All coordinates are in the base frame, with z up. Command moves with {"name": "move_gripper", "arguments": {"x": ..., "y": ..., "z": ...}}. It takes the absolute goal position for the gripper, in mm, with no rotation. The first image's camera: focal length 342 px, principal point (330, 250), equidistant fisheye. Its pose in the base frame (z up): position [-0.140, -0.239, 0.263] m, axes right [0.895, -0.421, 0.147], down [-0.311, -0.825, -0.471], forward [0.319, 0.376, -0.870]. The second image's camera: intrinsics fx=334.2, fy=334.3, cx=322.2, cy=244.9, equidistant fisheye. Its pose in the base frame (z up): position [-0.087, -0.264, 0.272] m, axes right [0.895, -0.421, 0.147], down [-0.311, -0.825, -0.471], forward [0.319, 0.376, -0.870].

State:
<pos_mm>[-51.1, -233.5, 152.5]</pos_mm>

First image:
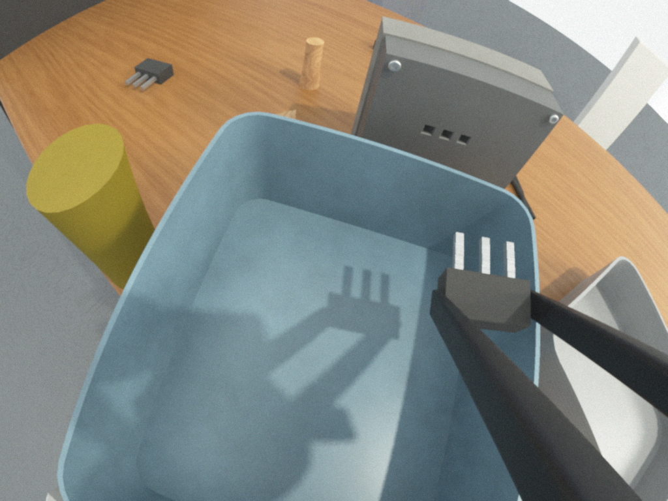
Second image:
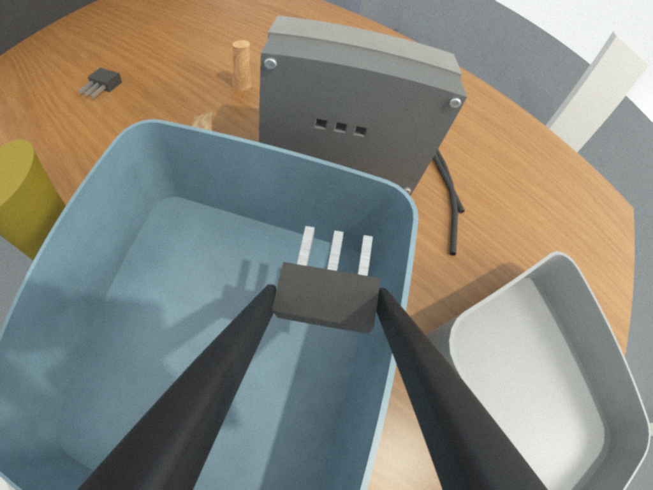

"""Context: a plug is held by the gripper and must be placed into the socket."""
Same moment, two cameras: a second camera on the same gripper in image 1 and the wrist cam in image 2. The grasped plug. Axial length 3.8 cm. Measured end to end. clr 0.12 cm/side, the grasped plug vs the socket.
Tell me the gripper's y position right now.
-233.5
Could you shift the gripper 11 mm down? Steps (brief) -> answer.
Now at [-51.1, -233.5, 152.5]
Move by [0.0, 0.0, -11.0]
x: -51.1 + 0.0 = -51.1
y: -233.5 + 0.0 = -233.5
z: 152.5 - 11.0 = 141.5
=> {"name": "move_gripper", "arguments": {"x": -51.1, "y": -233.5, "z": 141.5}}
